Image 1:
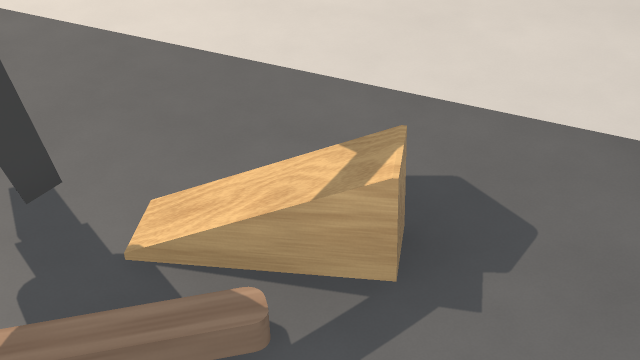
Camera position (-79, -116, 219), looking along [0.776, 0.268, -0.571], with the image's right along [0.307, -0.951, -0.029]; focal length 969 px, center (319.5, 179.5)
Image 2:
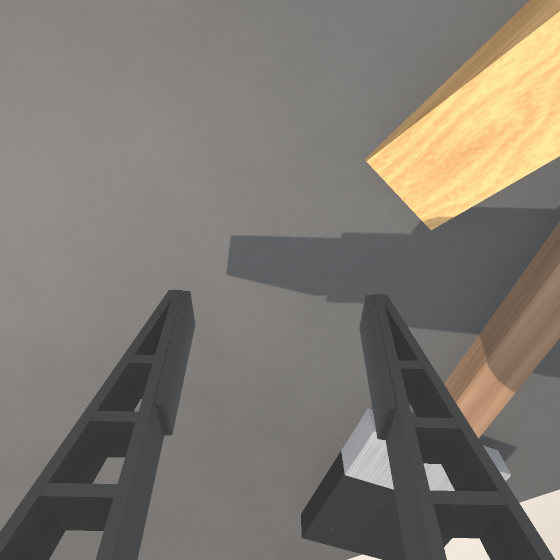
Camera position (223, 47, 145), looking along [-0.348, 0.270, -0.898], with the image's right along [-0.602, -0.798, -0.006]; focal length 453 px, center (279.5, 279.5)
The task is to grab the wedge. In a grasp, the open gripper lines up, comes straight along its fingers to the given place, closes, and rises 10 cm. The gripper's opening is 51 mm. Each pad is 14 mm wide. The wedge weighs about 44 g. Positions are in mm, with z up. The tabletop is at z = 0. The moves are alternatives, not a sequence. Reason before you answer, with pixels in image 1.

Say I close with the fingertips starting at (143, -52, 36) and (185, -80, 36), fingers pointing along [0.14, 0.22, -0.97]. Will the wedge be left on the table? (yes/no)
Open fingertips: (359, 241) and (477, 178)
Their height above the table: 36 mm
Way in: clear.
Between the pads: nothing. They close 3 mm to the side of it.
Answer: yes

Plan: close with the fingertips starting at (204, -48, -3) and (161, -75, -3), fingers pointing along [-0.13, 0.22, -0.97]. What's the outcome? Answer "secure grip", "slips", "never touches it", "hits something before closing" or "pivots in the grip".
Open fingertips: (397, 221) and (442, 310)
Their height above the table: -3 mm
Way in: a finger hits the table at (468, 305).
Answer: hits something before closing

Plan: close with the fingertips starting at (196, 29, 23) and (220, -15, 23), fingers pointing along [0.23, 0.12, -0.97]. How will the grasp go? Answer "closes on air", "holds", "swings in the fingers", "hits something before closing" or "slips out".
Open fingertips: (192, 146) and (325, 130)
Their height above the table: 23 mm
Way in: clear.
Between the pads: nothing. They close 9 mm to the side of it.
Answer: closes on air

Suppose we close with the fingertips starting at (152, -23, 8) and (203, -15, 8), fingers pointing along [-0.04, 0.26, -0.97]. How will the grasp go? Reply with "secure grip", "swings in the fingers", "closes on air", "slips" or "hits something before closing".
Open fingertips: (285, 274) and (310, 187)
Their height above the table: 8 mm
Way in: clear.
The fingers overlap it by 30 mm from their tips.
Width at the pads: 31 mm
Once gripped, the pads press on it head-on.
Weight: about 44 g
Center of mass: (303, 212)
The pads can hold that.
Answer: secure grip

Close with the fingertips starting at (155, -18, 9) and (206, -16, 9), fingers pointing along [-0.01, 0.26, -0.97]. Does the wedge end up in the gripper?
Open fingertips: (276, 262) and (315, 179)
Their height above the table: 9 mm
Way in: clear.
The fingers overlap it by 28 mm from their tips.
Width at the pads: 33 mm
Once gripped, the pads press on it head-on.
Weight: about 44 g
Center of mass: (303, 212)
The pads can hold that.
Answer: Yes.
